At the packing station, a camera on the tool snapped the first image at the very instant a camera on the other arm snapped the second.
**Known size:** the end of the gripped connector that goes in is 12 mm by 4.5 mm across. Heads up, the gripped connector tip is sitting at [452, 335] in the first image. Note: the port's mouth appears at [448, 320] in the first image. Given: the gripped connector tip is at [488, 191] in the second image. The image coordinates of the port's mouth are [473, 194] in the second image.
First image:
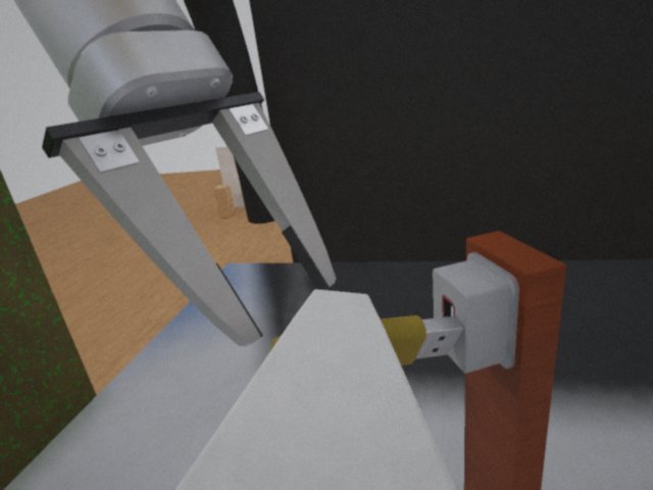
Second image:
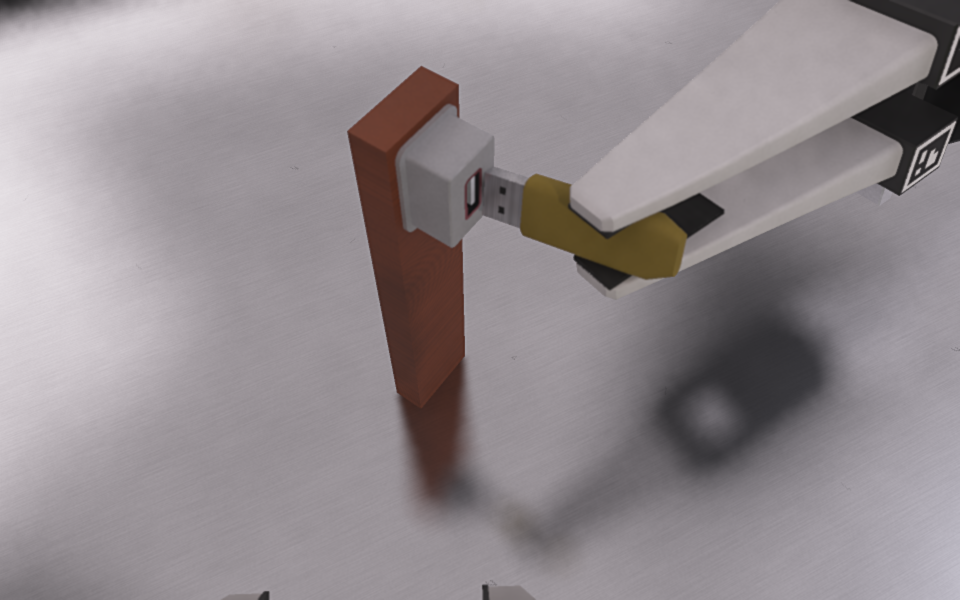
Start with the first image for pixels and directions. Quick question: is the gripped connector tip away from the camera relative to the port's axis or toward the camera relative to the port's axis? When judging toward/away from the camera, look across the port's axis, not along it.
Toward
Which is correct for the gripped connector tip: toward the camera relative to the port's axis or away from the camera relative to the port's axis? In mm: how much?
2 mm toward
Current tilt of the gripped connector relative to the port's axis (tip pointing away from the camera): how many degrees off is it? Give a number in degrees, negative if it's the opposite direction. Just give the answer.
9
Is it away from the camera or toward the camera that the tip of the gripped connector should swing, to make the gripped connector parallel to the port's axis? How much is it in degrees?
9° toward
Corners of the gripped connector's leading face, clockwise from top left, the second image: [484, 171], [494, 166], [491, 209], [481, 215]
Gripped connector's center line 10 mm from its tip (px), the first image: [421, 339]
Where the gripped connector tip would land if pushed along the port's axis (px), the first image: [456, 334]
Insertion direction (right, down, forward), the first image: [0.96, -0.21, 0.20]
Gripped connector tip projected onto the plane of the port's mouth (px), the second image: [483, 188]
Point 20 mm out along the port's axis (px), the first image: [384, 337]
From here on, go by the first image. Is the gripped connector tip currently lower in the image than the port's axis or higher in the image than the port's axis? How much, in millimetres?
4 mm lower
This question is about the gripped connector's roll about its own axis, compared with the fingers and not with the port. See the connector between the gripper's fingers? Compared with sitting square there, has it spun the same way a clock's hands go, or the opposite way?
It has spun the same way as a clock's hands, by 21°.
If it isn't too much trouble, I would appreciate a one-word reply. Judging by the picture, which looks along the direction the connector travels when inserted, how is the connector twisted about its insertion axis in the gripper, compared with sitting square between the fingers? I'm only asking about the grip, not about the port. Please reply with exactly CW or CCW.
CW
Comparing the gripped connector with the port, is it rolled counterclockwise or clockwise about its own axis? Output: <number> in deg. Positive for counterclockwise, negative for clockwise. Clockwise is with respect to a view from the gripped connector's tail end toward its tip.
-21
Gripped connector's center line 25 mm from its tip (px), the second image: [575, 220]
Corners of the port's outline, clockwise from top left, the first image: [443, 297], [453, 305], [453, 343], [444, 333]
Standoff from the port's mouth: 1 mm
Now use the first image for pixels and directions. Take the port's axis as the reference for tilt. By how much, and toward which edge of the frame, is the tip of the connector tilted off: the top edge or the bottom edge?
7° toward the bottom edge
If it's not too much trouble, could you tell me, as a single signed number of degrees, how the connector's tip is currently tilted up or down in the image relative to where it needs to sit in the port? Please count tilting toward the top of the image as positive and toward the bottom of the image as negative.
-7°
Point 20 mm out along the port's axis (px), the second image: [540, 231]
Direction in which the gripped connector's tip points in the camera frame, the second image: [-0.82, -0.34, 0.46]
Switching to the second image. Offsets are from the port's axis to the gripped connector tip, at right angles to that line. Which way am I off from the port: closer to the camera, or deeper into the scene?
Deeper into the scene.
